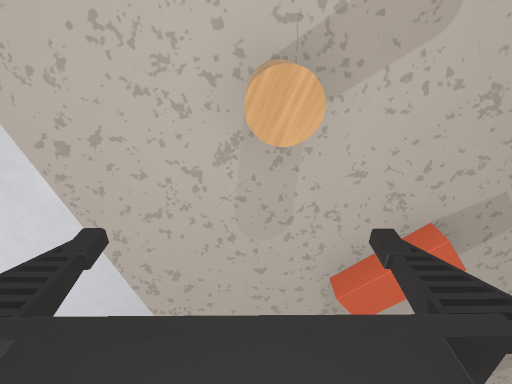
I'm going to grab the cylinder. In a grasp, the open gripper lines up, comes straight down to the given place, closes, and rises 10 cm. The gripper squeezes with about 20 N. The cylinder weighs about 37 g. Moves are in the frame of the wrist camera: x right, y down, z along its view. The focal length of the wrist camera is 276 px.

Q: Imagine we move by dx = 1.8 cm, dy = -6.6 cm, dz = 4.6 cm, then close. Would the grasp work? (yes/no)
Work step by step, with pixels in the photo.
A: Open fingertips: (182, 107) and (368, 108)
Their height above the table: 3.0 cm
Way in: clear.
The fingers overlap it by 1.2 cm from their tips.
Width at the pads: 4.2 cm
Once gripped, the pads press on it head-on.
Weight: about 37 g
Center of mass: (281, 101), 0.2 cm horizontally from the middle of where it's gripped
The pads can hold that.
Answer: yes

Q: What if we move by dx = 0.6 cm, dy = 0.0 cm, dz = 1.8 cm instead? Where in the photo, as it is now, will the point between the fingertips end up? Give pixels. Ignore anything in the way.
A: (254, 229)

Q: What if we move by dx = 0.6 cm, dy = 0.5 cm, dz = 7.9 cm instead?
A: (255, 224)

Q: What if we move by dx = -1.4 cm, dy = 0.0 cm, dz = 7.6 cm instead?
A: (225, 218)

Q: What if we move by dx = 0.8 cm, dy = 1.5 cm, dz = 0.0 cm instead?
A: (258, 271)

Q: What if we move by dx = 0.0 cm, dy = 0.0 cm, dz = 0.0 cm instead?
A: (240, 234)

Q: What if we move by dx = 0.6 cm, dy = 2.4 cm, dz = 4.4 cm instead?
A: (254, 265)

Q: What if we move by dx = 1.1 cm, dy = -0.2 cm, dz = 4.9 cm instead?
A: (263, 218)

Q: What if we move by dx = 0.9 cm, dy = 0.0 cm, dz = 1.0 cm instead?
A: (261, 231)
